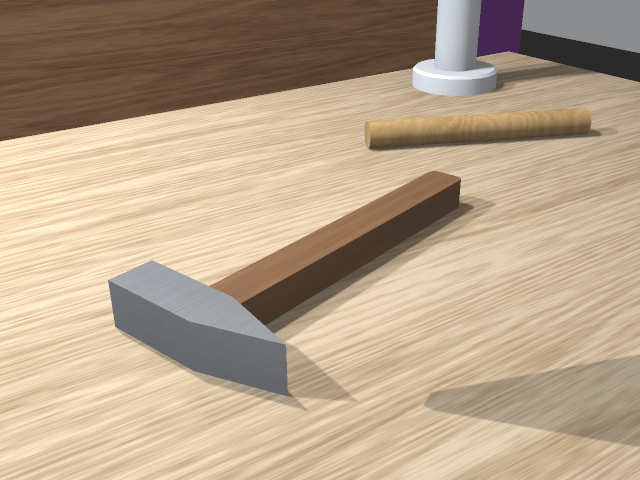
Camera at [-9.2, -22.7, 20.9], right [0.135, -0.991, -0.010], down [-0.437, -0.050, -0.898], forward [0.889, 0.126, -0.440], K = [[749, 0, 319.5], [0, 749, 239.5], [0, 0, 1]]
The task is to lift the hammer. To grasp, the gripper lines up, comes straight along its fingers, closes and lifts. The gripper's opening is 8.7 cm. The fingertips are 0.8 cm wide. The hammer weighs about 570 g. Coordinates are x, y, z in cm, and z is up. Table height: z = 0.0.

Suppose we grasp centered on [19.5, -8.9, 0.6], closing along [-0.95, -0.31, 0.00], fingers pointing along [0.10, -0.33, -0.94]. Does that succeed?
No
